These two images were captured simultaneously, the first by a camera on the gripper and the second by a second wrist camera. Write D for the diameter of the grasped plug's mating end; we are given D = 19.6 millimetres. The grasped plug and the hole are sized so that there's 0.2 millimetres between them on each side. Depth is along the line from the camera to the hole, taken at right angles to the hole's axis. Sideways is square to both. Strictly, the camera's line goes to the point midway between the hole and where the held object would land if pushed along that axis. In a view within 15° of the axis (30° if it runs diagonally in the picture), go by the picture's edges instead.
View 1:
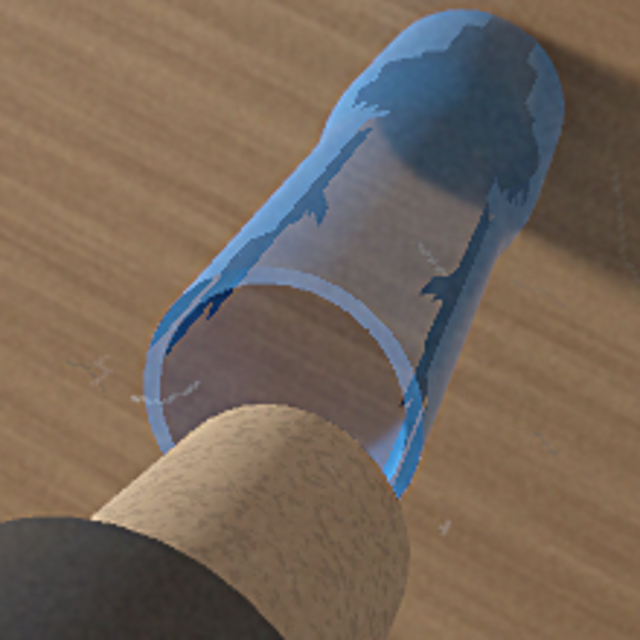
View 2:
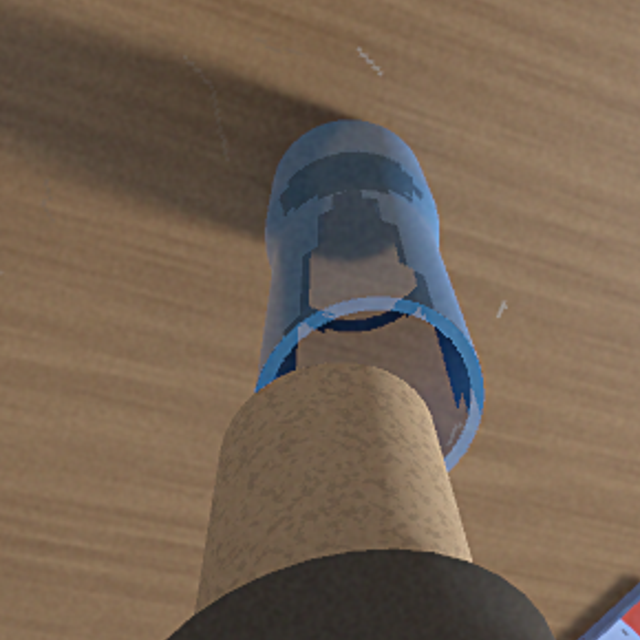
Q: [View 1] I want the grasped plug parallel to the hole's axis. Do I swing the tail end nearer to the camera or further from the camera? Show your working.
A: Tip at (278, 538)
10 mm back along its center line: (224, 613)
If it were straight, that would be at (228, 636)
The difference has a component of 15.7 px nearer to the camera
At about 13.81 px/mm, that's 15.7 / 13.81 = 1.1 mm
Its tail end leans asin(1.1 / 10) = 6° that way, so its tip points further from the camera
Answer: Further
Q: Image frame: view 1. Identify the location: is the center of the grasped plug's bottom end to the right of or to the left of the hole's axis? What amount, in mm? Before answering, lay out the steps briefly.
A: Tip at (278, 538), hole at (280, 406)
Gap along the axis ≈ 12.9 mm
Pushed straight in, it lands at (330, 439)
Its miss has a component of 60.2 px to the right
Scale that way ≈ 13.16 px/mm
Offset = 60.2 / 13.16 = 4.6 mm
Answer: 4.6 mm right
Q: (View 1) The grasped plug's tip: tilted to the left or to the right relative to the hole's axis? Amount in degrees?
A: 5° right
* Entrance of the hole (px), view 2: (372, 404)
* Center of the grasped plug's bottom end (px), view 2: (330, 453)
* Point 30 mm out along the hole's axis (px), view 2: (391, 592)
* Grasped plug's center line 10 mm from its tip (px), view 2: (335, 533)
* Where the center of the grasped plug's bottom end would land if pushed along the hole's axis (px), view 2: (329, 388)
